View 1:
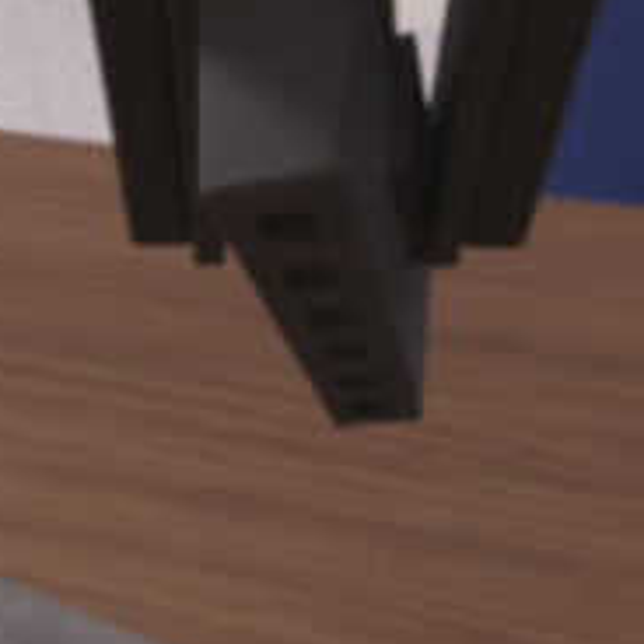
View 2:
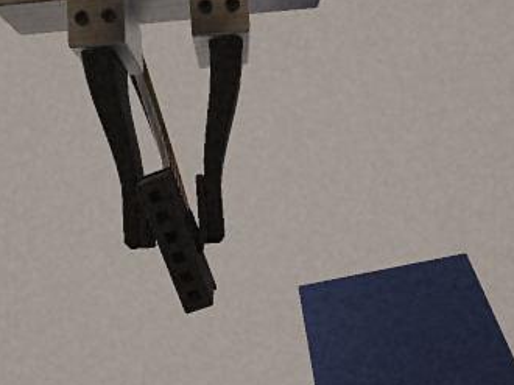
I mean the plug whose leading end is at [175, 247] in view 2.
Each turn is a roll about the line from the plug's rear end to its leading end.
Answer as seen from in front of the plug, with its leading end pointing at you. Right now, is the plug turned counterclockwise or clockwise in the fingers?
Counterclockwise

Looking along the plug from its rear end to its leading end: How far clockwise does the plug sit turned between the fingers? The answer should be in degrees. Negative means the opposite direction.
+15

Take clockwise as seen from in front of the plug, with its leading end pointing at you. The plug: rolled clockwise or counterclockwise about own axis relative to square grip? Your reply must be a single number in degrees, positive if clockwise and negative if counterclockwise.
-15
